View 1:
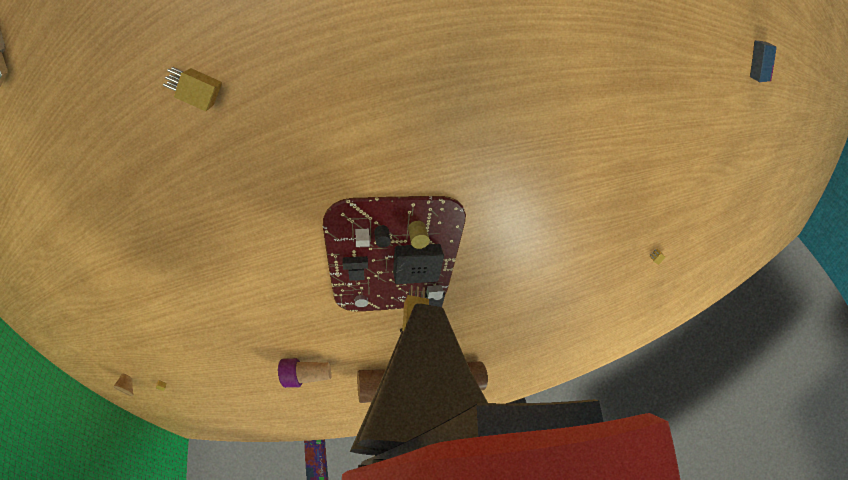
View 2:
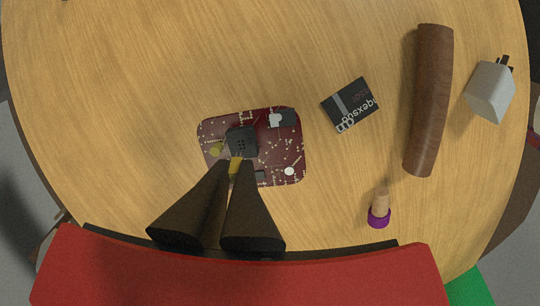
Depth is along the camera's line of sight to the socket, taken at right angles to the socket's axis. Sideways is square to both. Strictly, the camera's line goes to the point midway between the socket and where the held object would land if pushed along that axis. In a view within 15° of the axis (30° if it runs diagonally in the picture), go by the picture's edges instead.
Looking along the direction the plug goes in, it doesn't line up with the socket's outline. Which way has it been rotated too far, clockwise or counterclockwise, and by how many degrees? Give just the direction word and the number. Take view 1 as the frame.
clockwise 11
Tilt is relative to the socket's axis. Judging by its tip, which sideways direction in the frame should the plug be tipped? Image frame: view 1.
Left
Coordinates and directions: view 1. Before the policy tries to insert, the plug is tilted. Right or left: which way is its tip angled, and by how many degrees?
Right, 11 degrees
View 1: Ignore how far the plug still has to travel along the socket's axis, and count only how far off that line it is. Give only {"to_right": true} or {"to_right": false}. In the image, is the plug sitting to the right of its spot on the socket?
{"to_right": false}
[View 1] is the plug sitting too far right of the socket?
no
